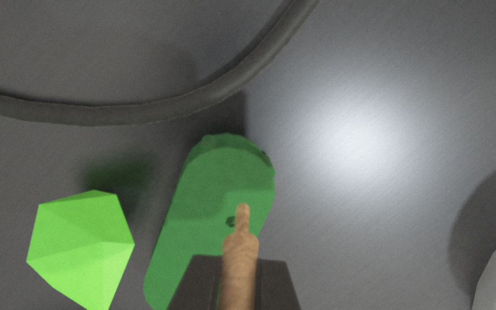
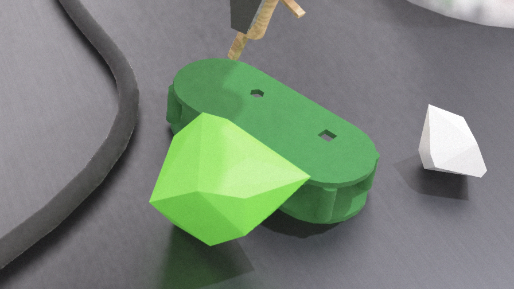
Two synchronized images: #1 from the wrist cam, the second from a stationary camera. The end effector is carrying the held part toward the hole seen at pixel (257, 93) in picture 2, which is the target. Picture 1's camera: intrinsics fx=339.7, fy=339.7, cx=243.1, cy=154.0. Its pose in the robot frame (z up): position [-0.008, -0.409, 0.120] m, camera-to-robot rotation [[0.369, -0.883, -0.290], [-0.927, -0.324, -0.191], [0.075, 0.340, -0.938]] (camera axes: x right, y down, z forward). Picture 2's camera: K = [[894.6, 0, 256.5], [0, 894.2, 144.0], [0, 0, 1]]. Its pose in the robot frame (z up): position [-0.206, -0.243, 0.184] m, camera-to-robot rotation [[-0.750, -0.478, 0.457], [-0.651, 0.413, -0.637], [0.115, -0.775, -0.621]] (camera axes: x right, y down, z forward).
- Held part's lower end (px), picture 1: [243, 207]
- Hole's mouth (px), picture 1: [232, 221]
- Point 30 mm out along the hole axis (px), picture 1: [236, 280]
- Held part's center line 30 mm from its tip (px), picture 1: [236, 296]
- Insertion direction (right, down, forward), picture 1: [-0.07, -0.34, 0.94]
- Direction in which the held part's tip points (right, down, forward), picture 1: [0.05, -0.60, 0.80]
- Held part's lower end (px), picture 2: [233, 56]
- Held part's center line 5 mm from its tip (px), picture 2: [238, 45]
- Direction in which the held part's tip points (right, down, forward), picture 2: [-0.34, 0.58, 0.74]
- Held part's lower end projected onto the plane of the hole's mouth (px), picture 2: [230, 79]
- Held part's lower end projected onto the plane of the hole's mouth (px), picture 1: [241, 194]
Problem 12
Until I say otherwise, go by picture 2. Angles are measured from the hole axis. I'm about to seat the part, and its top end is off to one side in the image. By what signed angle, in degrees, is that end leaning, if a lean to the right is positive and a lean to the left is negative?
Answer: 14°
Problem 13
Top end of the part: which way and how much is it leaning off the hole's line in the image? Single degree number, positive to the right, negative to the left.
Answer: 14°
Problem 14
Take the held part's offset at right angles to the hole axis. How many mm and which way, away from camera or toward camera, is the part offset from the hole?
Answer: 6 mm away from the camera.
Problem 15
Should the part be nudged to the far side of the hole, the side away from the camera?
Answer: No
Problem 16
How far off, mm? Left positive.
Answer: 9 mm
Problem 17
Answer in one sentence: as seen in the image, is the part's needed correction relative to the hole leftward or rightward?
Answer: Its needed correction is rightward.
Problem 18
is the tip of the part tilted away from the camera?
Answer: yes
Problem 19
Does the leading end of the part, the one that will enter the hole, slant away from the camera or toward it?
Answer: away
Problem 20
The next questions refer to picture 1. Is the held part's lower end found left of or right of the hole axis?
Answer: Right
